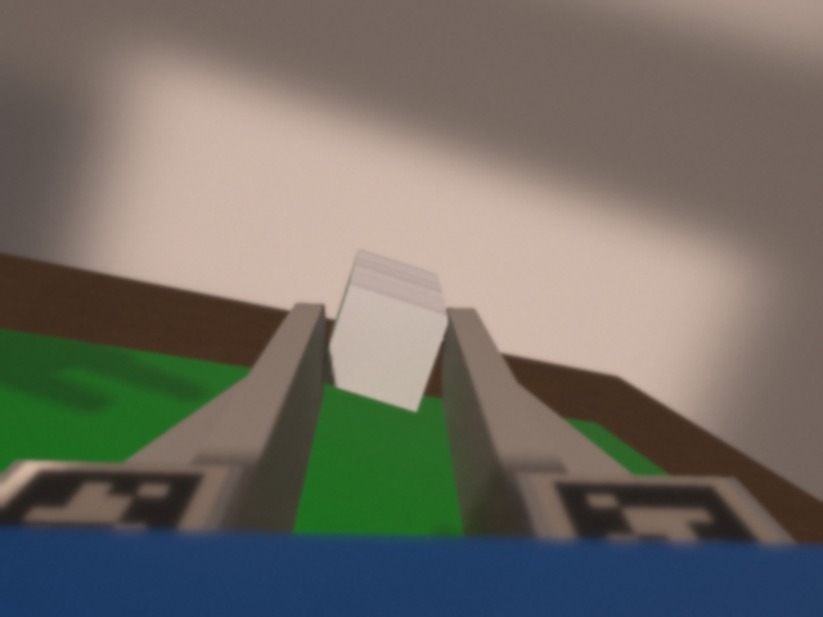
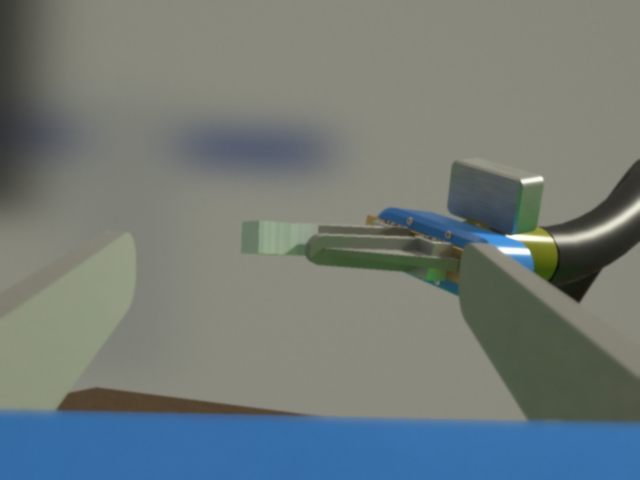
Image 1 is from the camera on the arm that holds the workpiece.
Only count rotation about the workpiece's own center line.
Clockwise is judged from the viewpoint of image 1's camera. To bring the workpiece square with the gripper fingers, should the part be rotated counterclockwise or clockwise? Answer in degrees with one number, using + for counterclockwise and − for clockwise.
16

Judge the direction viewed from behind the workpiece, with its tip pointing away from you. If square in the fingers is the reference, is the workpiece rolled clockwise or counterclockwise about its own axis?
Clockwise

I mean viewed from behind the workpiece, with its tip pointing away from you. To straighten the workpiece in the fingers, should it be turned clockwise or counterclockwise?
Counterclockwise

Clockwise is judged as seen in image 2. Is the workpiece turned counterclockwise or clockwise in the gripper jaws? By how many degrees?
Counterclockwise, 16°
